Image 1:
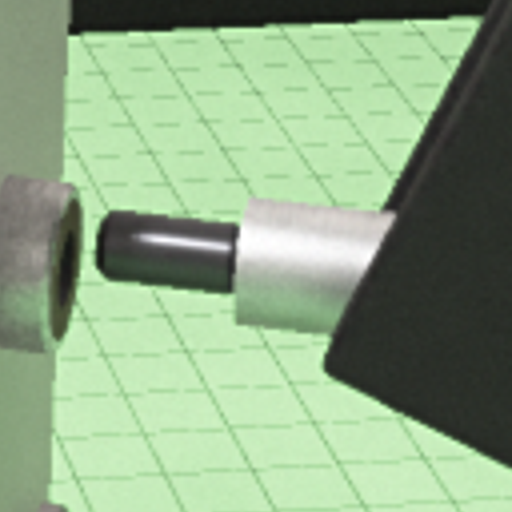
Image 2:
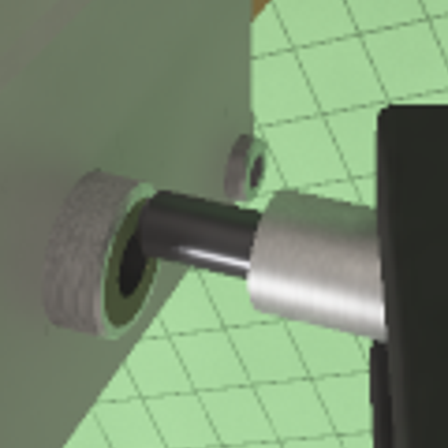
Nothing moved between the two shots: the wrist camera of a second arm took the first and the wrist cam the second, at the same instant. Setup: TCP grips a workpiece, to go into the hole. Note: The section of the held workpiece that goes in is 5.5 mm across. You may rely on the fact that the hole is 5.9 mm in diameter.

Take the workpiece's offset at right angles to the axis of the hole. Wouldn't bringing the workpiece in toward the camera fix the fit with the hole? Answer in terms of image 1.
Yes
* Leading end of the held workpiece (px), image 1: [99, 243]
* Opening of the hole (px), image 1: [66, 269]
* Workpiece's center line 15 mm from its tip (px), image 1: [297, 267]
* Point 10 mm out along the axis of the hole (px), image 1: [198, 286]
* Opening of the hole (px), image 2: [133, 261]
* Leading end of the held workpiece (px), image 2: [146, 221]
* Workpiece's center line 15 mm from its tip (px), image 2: [319, 260]
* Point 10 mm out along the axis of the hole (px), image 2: [245, 290]
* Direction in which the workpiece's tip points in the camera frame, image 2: [-0.93, -0.13, 0.35]
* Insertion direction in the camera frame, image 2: [-0.93, -0.15, 0.34]
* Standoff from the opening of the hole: 1.5 mm
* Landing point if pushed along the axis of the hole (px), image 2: [130, 217]
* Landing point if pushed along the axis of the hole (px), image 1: [79, 240]
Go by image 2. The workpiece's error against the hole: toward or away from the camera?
Toward
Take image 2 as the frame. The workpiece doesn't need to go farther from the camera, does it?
Yes, it does.
